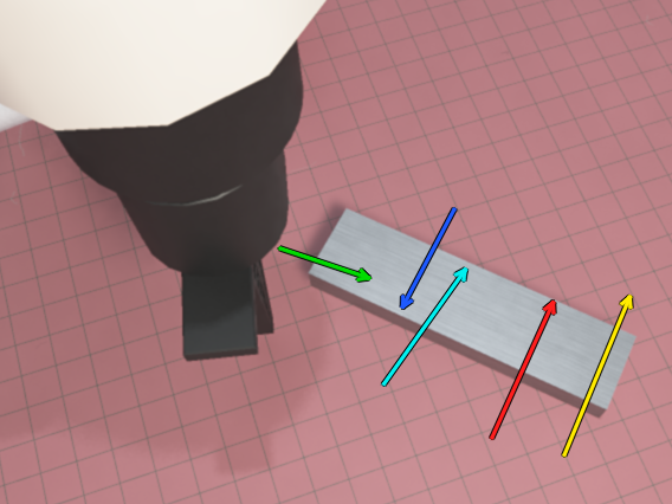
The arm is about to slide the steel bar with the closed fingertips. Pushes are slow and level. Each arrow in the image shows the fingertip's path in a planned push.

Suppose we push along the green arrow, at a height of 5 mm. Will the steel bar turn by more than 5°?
No.
